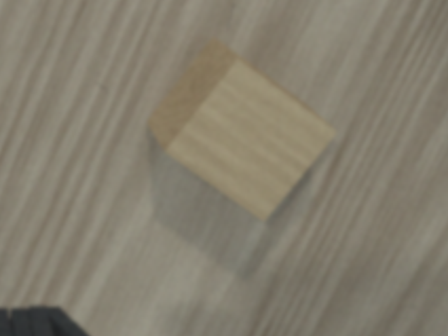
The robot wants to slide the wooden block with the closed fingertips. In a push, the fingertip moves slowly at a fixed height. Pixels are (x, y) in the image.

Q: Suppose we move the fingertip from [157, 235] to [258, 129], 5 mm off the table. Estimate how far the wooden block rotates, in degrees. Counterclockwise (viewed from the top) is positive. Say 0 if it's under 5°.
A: 37
